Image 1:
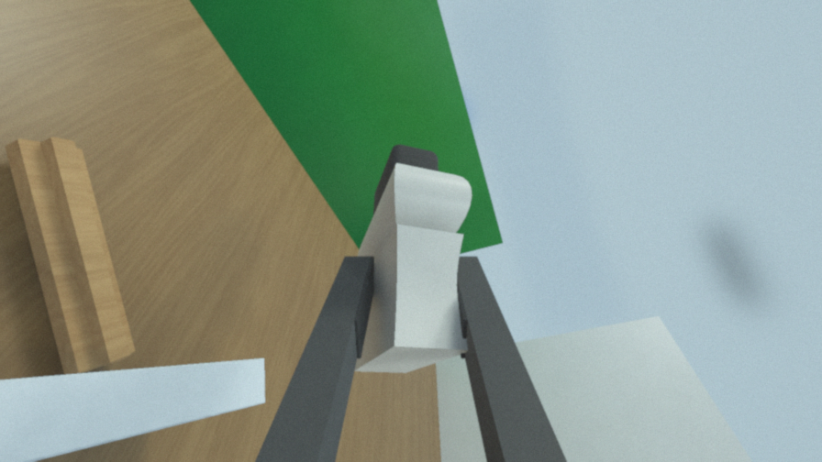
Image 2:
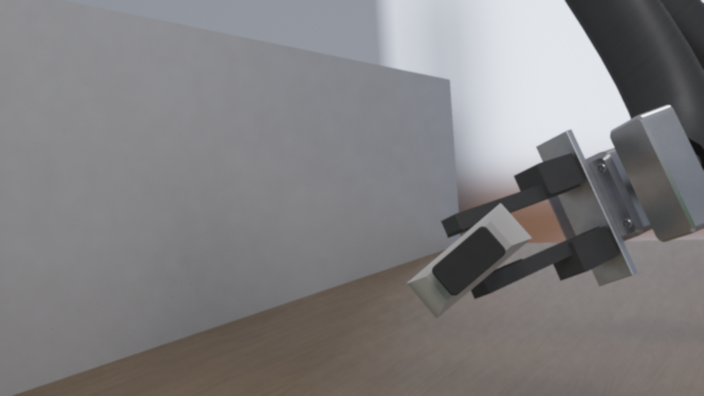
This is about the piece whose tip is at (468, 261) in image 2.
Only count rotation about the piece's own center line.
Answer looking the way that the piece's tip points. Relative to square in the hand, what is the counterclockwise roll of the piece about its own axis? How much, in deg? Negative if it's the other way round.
-18
